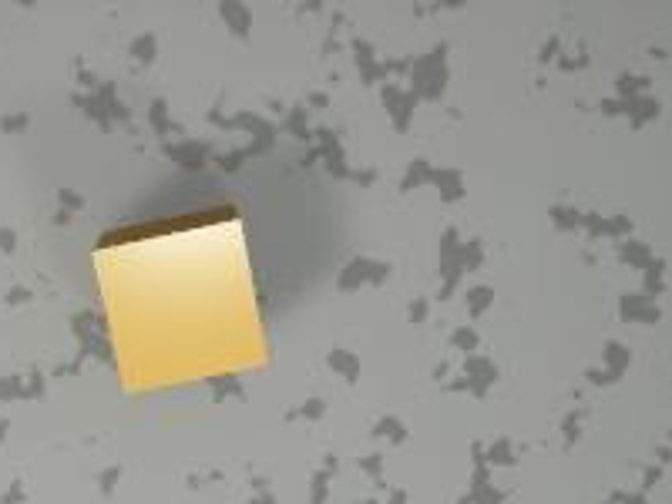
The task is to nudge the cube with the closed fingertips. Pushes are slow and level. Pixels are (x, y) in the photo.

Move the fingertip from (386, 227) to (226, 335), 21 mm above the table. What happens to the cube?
It slides, and turns clockwise by about 25° (seen from above).
